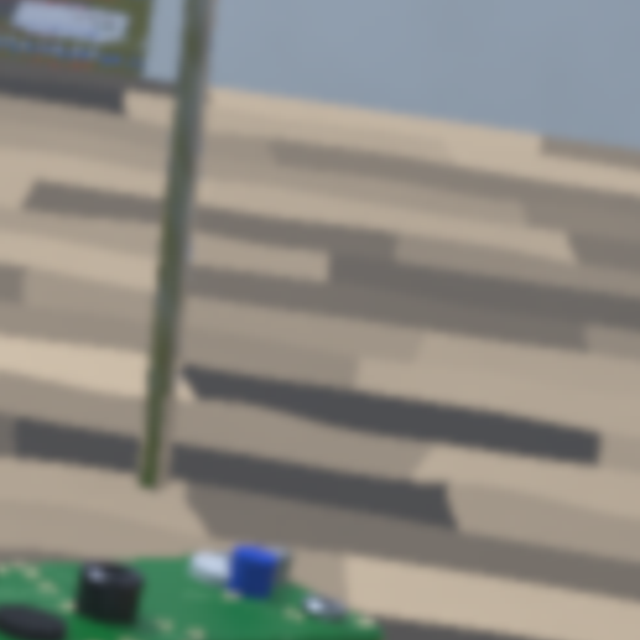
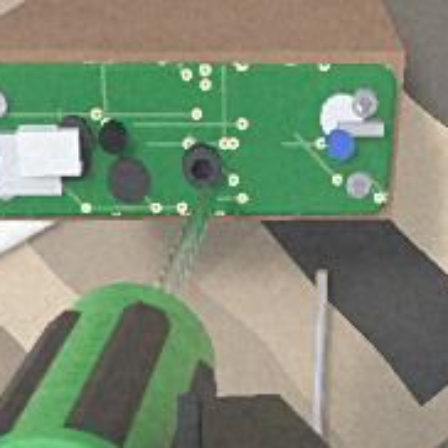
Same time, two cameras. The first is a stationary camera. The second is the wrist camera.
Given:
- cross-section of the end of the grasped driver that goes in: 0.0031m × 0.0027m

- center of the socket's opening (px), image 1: (113, 569)
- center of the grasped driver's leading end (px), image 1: (151, 486)
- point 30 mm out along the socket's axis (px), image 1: (176, 272)
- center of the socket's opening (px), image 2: (201, 169)
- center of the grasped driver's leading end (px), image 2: (209, 195)
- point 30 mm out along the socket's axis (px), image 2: (205, 222)
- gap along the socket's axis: 9.1 mm
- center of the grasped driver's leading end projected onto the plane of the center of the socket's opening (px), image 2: (207, 180)
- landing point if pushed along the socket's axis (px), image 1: (133, 575)

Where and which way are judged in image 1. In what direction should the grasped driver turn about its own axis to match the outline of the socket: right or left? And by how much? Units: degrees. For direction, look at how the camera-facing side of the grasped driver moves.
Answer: Can't tell exactly from this view: probably between 18 degrees left and 13 degrees right. A closer look or another angle would help.

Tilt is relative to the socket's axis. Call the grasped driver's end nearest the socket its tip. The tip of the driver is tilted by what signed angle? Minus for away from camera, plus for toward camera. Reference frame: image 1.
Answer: -6°

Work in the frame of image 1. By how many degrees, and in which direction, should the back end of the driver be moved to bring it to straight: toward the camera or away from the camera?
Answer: 6°, away from the camera

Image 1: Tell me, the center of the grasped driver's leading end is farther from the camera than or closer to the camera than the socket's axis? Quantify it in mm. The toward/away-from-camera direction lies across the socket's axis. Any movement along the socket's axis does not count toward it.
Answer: closer, 0.6 mm

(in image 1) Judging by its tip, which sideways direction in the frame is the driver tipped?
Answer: Right

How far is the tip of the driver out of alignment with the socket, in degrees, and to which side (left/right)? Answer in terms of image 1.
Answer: 6 degrees, right
